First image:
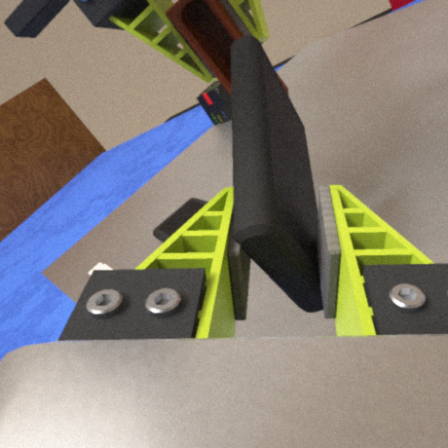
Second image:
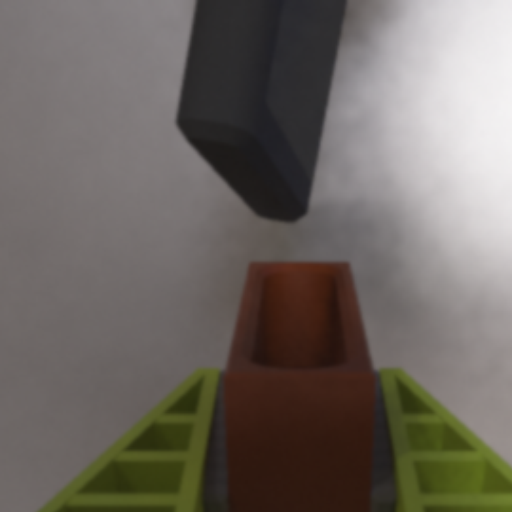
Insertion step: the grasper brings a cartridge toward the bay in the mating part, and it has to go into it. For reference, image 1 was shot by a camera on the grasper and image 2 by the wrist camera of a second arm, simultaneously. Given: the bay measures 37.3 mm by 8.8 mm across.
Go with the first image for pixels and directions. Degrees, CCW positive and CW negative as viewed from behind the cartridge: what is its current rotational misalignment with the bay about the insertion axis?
-12°
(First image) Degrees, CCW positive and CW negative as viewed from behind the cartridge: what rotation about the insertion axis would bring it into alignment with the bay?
12°
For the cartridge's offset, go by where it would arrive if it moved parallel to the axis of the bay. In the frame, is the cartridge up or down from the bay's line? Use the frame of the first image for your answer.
It's down from the line in the frame.
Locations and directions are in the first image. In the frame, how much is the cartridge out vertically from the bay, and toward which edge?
6.3 mm, toward the bottom edge
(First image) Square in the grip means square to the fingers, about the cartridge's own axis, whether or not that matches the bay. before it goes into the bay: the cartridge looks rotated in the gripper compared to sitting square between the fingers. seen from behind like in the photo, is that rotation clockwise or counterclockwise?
counterclockwise
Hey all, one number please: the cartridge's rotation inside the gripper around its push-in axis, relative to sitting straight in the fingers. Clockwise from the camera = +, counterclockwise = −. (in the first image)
-23°
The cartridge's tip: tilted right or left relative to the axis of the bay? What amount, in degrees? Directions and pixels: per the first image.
Left, 4°
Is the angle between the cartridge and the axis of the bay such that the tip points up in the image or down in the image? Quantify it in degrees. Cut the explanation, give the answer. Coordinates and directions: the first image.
Up, 24°
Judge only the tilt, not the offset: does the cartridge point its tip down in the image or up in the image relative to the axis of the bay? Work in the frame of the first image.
Up
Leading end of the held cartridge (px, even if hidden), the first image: (270, 90)
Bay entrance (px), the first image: (230, 60)
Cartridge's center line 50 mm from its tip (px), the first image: (284, 231)
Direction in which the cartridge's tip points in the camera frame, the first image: [-0.07, -0.82, 0.57]
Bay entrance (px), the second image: (299, 305)
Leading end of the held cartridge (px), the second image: (249, 187)
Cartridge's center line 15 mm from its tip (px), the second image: (273, 52)
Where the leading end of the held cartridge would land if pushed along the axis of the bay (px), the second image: (251, 277)
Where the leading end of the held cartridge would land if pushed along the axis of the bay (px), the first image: (271, 82)
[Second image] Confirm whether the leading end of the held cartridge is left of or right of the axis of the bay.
Left
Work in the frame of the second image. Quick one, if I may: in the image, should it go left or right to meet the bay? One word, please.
right
